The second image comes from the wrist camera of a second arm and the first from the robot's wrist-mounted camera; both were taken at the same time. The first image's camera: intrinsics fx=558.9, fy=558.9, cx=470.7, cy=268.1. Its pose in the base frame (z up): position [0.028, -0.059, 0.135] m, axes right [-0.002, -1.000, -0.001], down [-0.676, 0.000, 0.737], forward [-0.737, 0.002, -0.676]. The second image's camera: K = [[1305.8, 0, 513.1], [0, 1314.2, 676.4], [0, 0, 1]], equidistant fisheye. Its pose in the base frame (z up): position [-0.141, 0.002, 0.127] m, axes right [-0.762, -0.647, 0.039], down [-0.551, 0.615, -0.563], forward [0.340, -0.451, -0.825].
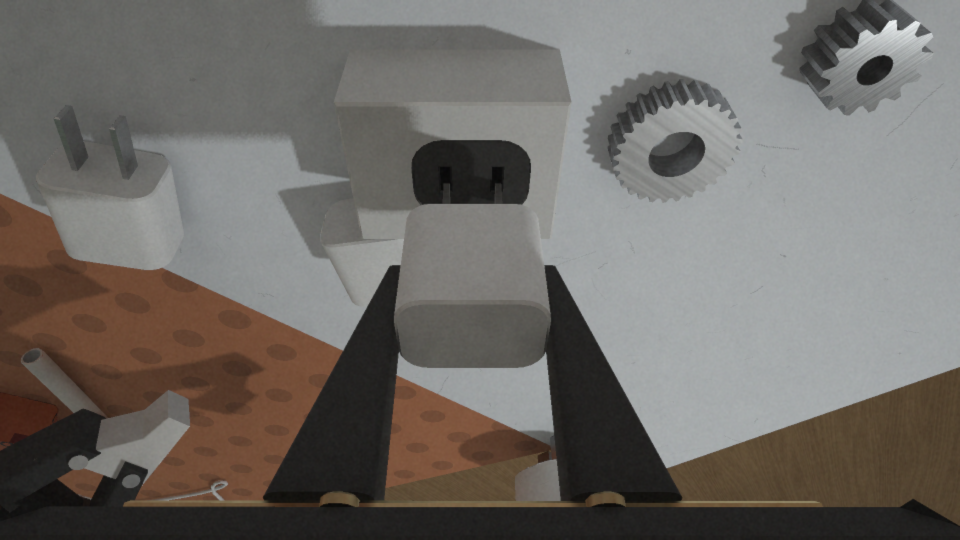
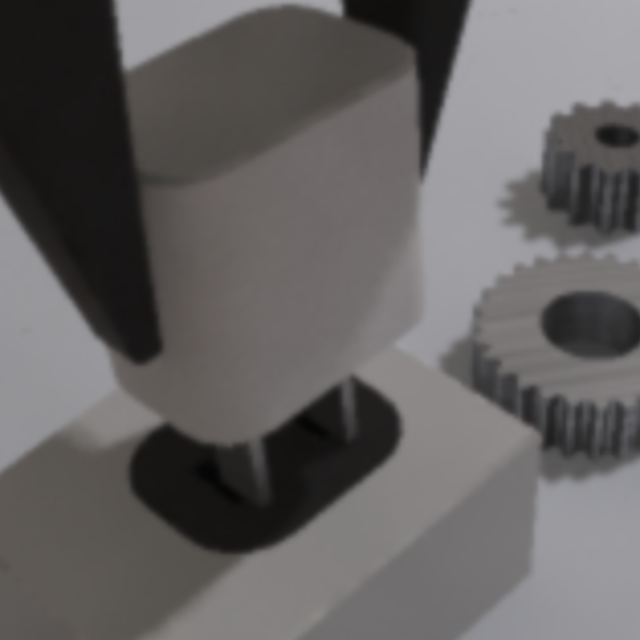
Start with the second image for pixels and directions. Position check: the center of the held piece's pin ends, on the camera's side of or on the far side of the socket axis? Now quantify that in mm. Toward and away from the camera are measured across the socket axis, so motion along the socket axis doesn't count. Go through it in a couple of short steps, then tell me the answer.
The second image: leading end at [290, 459], socket at [265, 446]
The first image: leading end at [472, 192], socket at [471, 179]
Let g be the gap along the axis, d the offset away from the second image's camera, and s the offset to the right in the second image
s ≈ 2.6 mm
In the second image it looks -1.9 mm out along the axis: 0.71 g + 0.71 d - 0.01 s = -1.9
In the first image it looks 3.2 mm out along the axis: 0.62 g - 0.63 d + 0.47 s = 3.2
Solving: g = 0.3 mm, d = -2.9 mm
Final answer: 2.9 mm to the camera's side
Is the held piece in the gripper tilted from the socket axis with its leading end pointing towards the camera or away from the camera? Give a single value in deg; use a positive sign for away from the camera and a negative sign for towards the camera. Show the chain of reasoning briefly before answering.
If it were straight, the held piece would be seen about 44° from end-on
It's seen about 46° from end-on
Its rear end leans 46 - 44 = 2° away from the camera, so its leading end points towards the camera
Final answer: -2
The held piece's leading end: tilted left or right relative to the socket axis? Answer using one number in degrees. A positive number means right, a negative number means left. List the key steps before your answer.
Leading end at [290, 459]
30 mm back along its center line: [255, 230]
If it were straight, that would be at [263, 234]
The difference has a component of 7.6 px left
At about 10.87 px/mm, that's 7.6 / 10.87 = 0.7 mm
Its rear end leans asin(0.7 / 30) = 1° that way, so its leading end points right
Final answer: 1
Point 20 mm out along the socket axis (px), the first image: [471, 236]
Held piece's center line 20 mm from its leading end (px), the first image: [472, 247]
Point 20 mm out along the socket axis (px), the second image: [245, 304]
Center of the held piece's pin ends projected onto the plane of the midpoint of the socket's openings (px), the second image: [291, 461]
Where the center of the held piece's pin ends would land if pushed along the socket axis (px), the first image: [472, 191]
